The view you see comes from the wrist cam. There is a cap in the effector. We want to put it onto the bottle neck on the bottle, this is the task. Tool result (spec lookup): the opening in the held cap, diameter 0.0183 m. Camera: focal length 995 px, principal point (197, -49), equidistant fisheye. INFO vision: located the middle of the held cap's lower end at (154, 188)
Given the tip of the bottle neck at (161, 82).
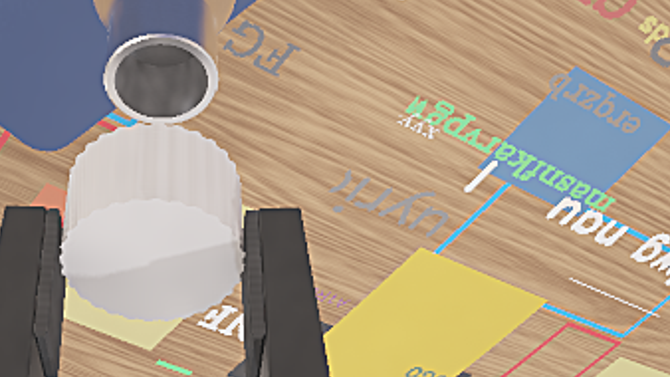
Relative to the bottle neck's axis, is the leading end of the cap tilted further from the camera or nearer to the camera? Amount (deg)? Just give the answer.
0.0 degrees
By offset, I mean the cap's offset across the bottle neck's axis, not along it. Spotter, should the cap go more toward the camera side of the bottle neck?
Yes
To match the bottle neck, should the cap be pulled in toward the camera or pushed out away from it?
Pulled in
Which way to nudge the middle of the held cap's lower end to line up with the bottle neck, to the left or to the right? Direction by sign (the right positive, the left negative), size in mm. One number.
0
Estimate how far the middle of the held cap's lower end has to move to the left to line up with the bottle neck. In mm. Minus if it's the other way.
0
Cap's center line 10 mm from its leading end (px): (152, 239)
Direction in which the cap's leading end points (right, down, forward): [-0.01, -0.50, 0.87]
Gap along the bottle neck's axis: 18 mm
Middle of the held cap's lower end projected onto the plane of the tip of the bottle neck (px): (157, 106)
